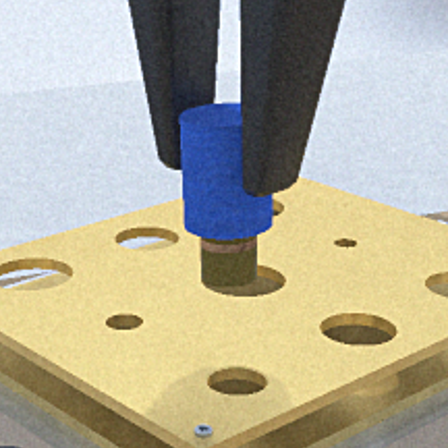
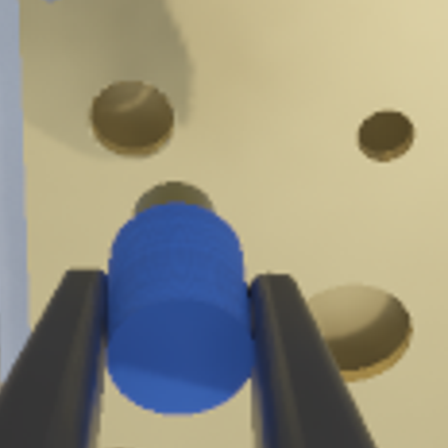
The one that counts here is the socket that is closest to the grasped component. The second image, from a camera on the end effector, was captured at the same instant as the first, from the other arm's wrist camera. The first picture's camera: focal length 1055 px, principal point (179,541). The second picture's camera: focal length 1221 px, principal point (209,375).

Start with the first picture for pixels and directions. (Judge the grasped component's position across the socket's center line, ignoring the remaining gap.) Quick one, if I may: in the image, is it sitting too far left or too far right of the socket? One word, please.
left
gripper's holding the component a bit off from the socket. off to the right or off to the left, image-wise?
to the left
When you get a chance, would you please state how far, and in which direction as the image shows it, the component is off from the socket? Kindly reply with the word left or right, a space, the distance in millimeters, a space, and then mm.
left 2.8 mm
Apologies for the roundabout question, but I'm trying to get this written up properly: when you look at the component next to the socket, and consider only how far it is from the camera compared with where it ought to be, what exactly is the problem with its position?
It's too far from the camera
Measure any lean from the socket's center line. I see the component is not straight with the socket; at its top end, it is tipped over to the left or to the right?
It is tipped to the left.
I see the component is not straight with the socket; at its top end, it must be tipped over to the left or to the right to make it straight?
It must be tipped to the right.
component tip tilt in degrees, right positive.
2
